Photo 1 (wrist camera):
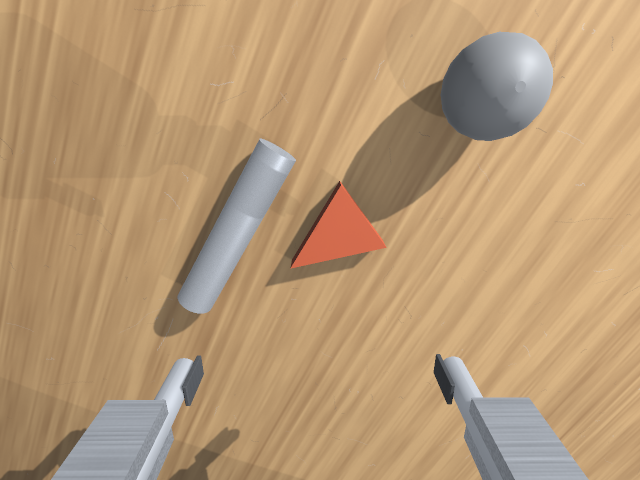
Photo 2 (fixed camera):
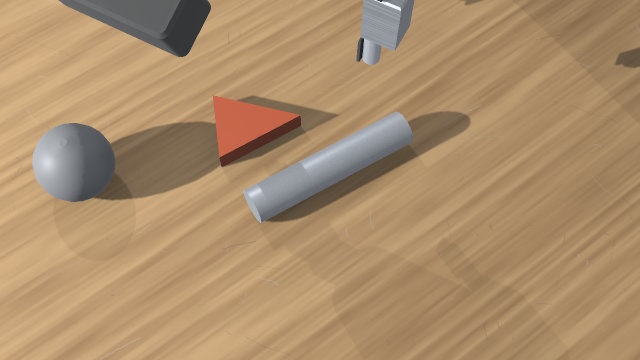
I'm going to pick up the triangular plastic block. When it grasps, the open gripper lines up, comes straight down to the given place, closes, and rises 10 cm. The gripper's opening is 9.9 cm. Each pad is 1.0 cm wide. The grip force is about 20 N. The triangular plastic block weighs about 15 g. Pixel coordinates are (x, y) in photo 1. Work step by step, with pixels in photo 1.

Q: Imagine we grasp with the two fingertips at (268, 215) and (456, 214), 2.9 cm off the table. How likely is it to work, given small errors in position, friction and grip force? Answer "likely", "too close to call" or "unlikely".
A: Way in: clear.
Between the pads: nothing. They close 1.6 cm short of it.
Answer: unlikely
